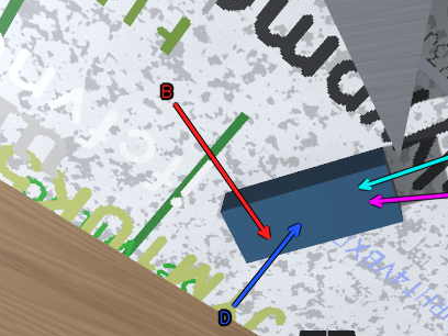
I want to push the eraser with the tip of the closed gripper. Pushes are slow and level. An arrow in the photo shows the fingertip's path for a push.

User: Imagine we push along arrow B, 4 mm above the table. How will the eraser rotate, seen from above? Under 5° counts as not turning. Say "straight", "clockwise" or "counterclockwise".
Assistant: counterclockwise
